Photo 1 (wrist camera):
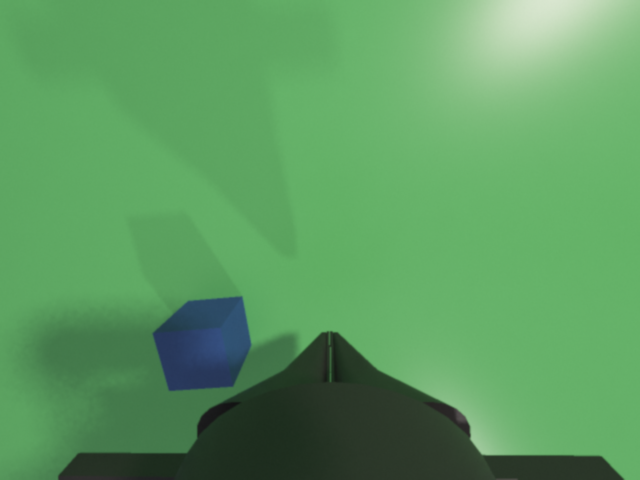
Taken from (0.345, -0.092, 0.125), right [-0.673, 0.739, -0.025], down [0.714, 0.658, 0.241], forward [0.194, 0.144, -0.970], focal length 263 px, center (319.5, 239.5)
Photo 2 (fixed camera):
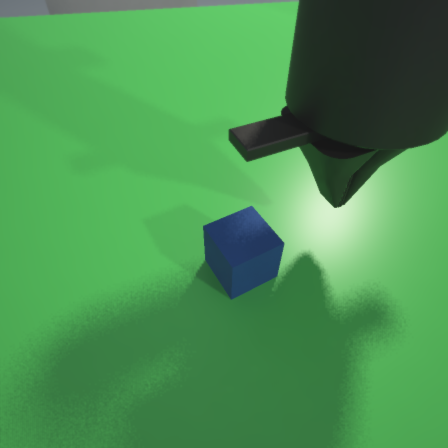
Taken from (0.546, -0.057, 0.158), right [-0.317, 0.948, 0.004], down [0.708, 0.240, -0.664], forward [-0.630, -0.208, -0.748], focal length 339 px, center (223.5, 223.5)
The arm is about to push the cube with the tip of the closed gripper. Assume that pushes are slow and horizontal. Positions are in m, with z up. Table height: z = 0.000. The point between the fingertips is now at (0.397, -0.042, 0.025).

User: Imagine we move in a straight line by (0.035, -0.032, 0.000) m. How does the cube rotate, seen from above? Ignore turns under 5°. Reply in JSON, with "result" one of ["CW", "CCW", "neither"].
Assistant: {"result": "neither"}
